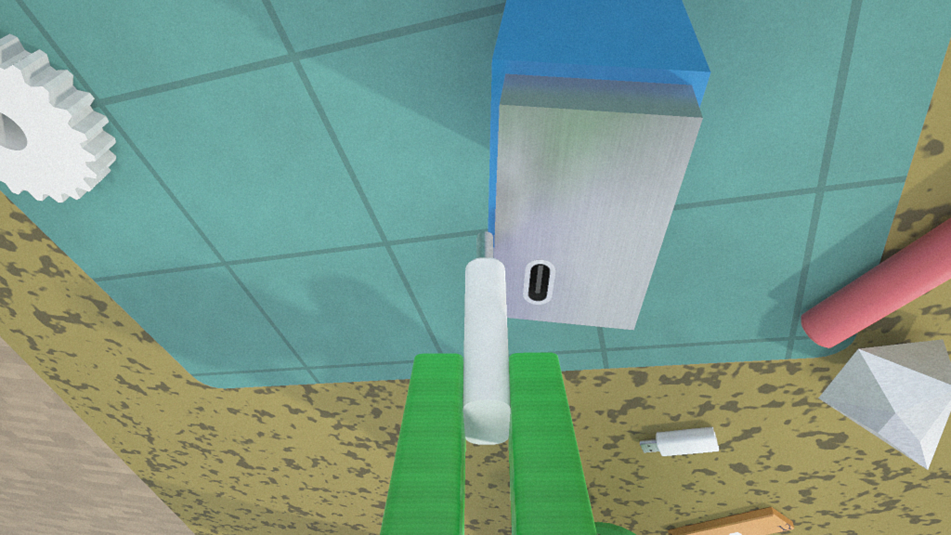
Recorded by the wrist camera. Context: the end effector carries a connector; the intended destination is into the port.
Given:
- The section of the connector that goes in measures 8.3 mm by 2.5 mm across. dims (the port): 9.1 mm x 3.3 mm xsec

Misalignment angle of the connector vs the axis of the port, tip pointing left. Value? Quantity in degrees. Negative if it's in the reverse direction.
7.2

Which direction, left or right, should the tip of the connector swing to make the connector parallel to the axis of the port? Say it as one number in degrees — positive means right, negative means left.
7.2

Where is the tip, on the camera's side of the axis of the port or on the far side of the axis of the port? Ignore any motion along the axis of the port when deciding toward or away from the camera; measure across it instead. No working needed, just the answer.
Camera's side

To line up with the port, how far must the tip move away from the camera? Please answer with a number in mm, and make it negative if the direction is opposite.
8.3

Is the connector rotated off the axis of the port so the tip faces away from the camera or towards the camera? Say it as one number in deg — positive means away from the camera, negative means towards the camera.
-5.0

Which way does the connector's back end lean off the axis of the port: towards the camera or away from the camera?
Away

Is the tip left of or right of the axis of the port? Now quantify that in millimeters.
Left, 9.3 mm

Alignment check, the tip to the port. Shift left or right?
Right

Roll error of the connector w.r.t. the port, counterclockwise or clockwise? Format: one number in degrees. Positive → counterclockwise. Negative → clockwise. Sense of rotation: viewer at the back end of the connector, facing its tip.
1.0

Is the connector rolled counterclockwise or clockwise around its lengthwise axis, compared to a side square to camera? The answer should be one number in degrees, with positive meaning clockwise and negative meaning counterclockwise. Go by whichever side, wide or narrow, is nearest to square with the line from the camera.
0.0

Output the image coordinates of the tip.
(485, 249)

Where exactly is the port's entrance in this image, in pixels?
(538, 282)

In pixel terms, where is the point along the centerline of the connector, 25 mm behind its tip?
(486, 394)

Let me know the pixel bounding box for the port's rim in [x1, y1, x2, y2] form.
[528, 263, 550, 301]

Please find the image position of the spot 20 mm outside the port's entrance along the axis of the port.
(532, 382)

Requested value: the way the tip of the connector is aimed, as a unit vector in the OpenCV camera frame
[0.00, -0.77, 0.64]

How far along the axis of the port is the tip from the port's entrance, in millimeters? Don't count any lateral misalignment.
2.1 mm

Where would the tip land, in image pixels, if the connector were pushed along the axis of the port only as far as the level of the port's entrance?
(486, 240)

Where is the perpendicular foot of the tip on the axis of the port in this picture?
(538, 291)
